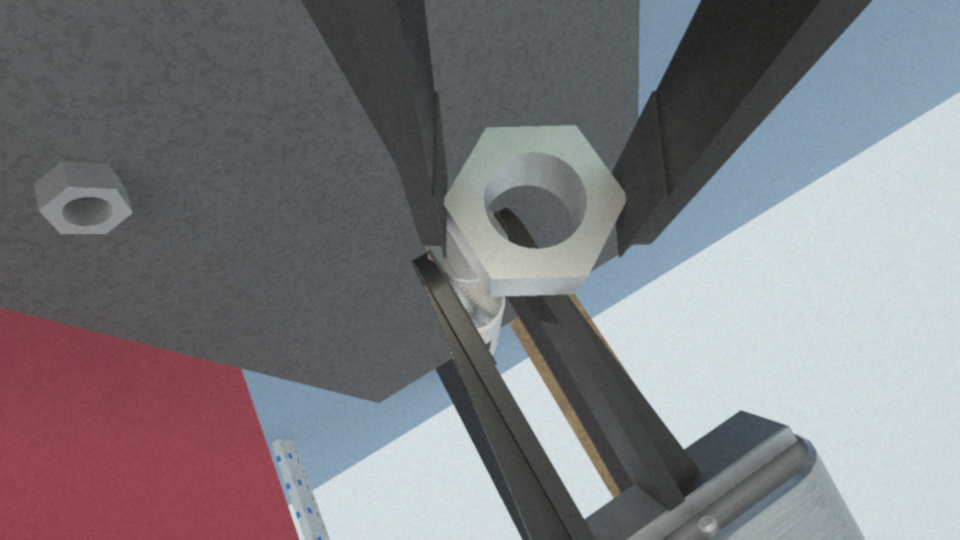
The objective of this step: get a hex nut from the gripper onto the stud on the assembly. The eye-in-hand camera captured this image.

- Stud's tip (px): (469, 242)
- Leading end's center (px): (527, 226)
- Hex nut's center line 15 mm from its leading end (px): (533, 207)
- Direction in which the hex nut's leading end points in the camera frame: [0.00, 0.25, 0.97]
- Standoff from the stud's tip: 2 mm
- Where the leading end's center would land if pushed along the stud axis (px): (527, 229)
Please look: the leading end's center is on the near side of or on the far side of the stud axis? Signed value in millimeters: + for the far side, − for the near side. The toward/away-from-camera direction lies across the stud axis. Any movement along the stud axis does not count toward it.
6
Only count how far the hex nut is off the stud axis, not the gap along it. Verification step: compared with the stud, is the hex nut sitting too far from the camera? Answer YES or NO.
YES
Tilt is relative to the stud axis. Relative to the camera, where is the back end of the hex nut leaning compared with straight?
Toward the camera
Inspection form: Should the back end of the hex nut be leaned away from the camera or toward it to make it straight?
The back end should be leaned 3° away from the camera.
